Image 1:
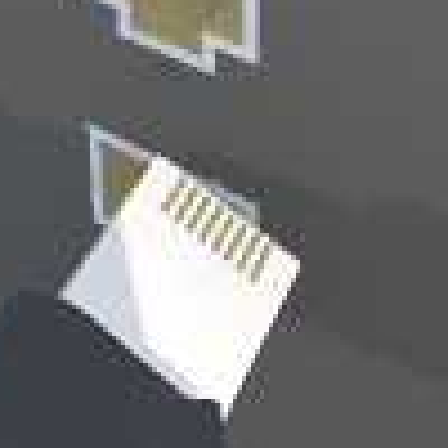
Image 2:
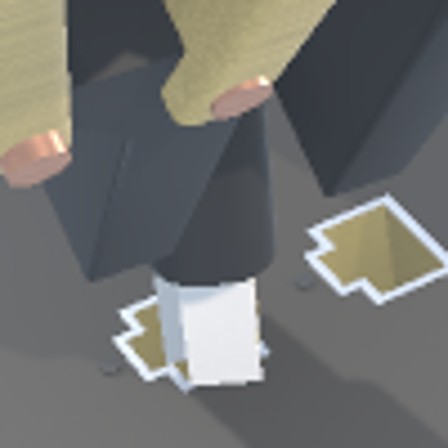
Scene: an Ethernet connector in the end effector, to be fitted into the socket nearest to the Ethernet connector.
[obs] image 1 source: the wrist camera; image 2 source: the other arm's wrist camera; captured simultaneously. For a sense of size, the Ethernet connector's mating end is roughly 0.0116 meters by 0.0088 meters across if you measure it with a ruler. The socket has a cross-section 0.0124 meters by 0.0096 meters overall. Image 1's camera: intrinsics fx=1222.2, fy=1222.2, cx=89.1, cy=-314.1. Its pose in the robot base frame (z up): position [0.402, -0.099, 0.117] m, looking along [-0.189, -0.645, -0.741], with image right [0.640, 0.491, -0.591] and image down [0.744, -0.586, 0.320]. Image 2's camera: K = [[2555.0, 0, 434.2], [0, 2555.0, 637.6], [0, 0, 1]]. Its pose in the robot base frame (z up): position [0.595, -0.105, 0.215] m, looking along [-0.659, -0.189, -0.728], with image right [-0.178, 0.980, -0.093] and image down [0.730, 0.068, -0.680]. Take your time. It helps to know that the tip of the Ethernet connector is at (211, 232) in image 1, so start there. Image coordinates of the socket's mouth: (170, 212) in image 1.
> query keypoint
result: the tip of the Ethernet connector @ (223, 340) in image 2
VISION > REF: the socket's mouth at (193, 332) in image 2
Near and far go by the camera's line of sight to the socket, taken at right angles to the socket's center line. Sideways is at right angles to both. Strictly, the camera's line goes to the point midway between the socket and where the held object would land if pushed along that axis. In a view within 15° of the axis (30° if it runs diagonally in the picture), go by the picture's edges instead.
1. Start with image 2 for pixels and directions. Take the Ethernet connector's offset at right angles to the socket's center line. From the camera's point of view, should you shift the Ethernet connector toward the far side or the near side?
The far side
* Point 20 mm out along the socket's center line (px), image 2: (157, 161)
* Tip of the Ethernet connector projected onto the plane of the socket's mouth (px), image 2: (225, 349)
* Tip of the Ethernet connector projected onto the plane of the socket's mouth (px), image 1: (219, 222)
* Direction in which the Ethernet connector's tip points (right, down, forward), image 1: [0.49, -0.32, 0.81]
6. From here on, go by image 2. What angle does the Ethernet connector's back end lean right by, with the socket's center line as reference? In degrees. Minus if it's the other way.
+3
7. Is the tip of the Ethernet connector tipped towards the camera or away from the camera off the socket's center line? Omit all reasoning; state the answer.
Away
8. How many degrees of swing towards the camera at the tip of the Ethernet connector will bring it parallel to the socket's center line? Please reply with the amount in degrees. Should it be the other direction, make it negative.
+6
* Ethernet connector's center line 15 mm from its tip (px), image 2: (210, 223)
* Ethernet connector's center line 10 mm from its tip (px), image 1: (146, 340)
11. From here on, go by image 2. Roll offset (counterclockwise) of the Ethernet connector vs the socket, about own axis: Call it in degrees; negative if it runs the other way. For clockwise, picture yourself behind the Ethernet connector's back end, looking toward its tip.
-25
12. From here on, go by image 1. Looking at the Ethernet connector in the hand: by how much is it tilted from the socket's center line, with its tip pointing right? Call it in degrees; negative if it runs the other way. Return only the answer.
-6
